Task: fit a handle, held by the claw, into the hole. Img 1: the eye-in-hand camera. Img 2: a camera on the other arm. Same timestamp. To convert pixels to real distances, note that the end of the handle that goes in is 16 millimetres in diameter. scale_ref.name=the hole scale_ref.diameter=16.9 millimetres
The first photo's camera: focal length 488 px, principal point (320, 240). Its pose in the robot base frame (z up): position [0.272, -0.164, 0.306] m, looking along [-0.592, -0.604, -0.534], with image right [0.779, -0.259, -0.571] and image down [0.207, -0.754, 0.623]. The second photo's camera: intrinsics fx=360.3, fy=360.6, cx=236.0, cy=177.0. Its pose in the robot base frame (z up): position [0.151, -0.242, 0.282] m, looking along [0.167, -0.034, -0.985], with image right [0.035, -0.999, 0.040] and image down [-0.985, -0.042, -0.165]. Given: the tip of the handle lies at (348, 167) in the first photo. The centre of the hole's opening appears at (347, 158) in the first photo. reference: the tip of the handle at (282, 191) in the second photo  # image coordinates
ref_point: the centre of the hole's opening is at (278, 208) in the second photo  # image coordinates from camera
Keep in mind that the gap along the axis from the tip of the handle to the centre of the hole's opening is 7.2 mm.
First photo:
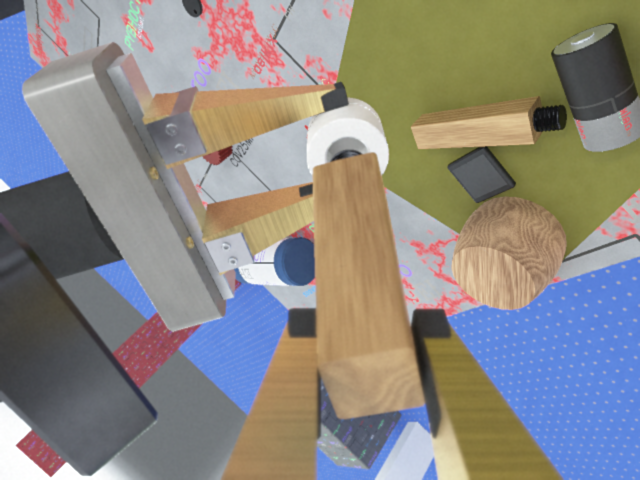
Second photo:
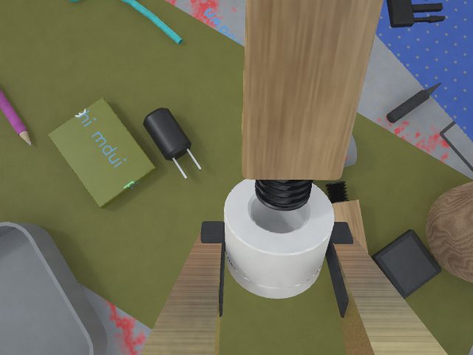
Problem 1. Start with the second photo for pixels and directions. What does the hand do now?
It's lined up and straight, so guide it straight in.
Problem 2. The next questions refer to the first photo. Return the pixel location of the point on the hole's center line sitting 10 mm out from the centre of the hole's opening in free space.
(349, 169)
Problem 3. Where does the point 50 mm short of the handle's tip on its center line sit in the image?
(357, 243)
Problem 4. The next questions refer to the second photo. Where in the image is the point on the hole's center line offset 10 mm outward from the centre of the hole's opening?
(281, 184)
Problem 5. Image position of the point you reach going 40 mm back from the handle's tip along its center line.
(299, 55)
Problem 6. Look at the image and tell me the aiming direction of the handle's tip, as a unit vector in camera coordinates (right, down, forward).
[0.00, 0.73, 0.68]
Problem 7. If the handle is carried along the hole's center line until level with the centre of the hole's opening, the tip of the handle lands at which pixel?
(280, 208)
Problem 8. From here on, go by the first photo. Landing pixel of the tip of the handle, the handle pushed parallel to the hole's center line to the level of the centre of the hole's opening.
(347, 158)
